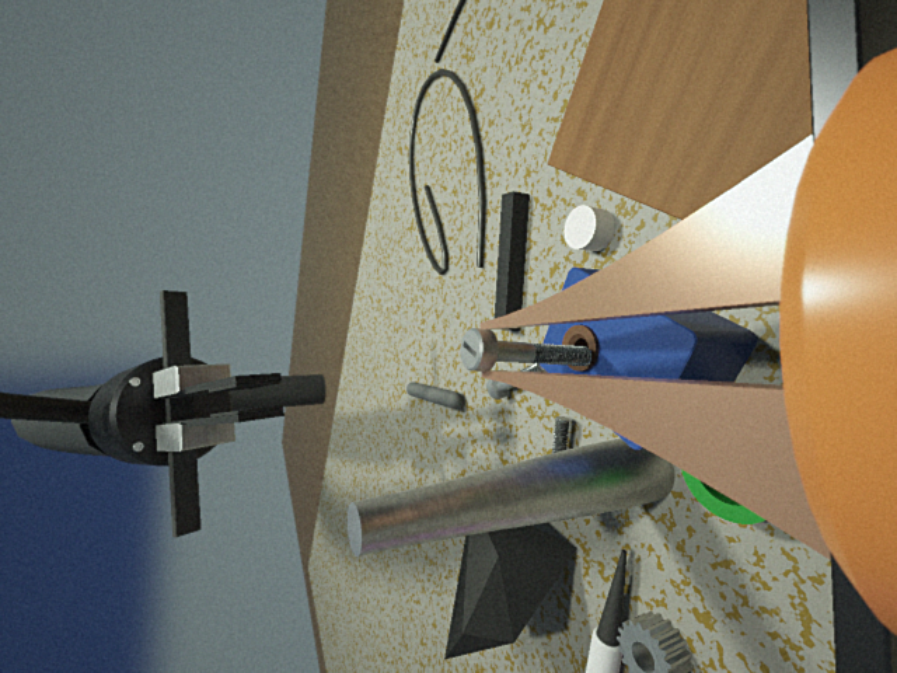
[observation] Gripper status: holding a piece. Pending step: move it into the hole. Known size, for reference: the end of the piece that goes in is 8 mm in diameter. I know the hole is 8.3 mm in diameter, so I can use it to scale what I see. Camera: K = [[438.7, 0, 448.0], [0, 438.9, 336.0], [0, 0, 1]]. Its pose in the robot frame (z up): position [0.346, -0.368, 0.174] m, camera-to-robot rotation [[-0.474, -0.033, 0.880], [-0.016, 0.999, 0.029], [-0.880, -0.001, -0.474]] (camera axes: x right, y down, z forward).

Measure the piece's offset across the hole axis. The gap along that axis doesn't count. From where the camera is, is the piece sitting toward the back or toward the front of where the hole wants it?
front
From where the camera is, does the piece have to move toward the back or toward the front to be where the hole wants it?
back
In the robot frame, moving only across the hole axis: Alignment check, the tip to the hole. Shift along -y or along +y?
-y
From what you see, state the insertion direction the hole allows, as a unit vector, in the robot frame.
[0.00, 0.00, -1.00]
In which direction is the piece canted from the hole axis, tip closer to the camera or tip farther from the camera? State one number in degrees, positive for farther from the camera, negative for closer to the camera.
-1.5
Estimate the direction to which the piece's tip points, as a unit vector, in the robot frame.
[-0.03, 0.07, -1.00]
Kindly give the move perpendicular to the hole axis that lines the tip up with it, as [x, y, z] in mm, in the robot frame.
[6.6, -3.1, 0.0]
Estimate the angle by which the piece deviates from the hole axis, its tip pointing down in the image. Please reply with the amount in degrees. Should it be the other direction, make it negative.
3.9
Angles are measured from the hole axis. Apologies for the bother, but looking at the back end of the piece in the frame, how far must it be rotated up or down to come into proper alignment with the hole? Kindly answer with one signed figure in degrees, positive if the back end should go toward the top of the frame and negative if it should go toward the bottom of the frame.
-3.9°
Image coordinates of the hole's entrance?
[577, 347]
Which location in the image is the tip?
[585, 356]
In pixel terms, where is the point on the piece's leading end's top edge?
[585, 347]
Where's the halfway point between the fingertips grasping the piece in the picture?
[487, 349]
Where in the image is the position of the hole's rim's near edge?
[585, 347]
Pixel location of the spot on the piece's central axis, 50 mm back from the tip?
[479, 349]
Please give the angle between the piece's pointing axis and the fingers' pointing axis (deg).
91.5°
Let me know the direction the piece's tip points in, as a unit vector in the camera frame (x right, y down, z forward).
[0.89, 0.07, 0.45]
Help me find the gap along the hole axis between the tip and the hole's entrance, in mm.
2.5 mm
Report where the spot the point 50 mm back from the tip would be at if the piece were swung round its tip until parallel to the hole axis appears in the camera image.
[480, 359]
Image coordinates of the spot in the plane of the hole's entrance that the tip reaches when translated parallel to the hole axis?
[589, 356]
